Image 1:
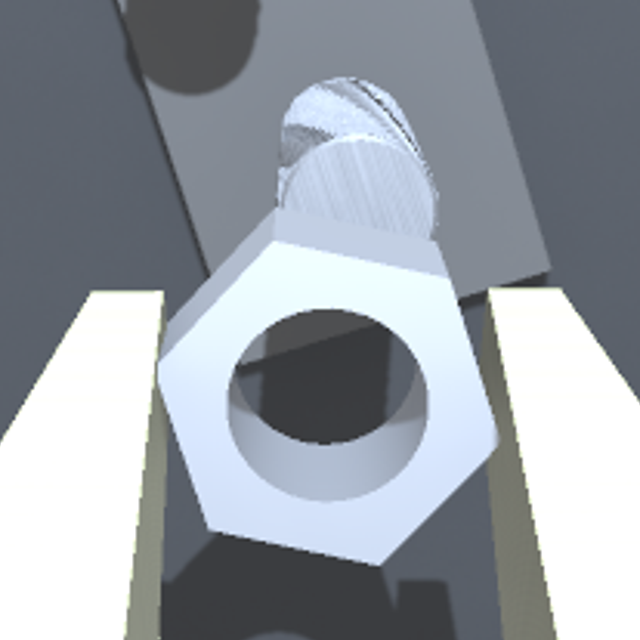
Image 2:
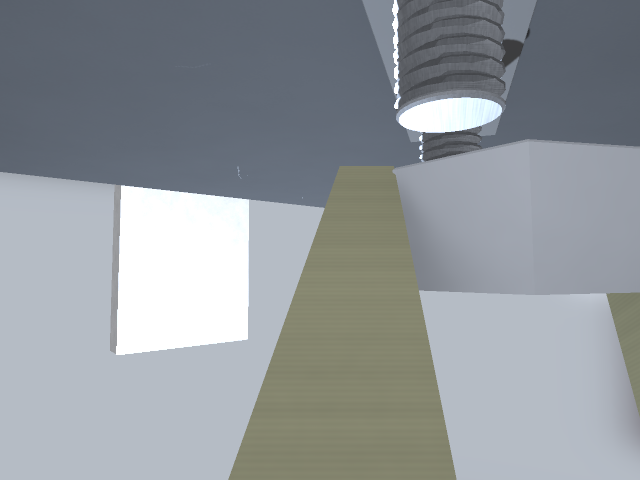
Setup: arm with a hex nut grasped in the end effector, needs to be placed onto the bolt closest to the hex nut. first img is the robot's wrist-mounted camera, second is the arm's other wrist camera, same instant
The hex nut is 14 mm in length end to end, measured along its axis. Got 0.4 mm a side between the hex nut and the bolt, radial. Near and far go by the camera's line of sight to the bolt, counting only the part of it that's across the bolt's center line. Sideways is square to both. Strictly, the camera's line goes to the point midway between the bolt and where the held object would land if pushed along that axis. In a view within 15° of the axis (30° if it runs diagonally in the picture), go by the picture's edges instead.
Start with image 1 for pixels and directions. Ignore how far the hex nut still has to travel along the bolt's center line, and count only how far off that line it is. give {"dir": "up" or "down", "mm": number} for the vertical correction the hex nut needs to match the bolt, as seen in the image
{"dir": "up", "mm": 11.1}

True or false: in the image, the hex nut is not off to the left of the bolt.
False

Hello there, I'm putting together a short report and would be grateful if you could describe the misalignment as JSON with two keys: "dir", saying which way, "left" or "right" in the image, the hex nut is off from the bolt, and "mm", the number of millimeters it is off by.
{"dir": "left", "mm": 3.4}
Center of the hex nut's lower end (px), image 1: (324, 357)
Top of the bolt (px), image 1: (358, 213)
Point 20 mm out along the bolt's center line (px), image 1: (368, 263)
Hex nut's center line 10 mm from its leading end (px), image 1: (326, 392)
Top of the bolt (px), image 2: (448, 117)
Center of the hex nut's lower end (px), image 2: (508, 173)
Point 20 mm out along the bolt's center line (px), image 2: (452, 252)
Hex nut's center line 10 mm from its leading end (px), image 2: (511, 256)
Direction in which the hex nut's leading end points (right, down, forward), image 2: [-0.01, -1.00, 0.06]
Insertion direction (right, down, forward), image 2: [0.00, -1.00, 0.07]
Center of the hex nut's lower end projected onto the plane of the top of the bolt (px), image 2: (505, 85)
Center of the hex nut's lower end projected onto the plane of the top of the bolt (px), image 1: (322, 324)
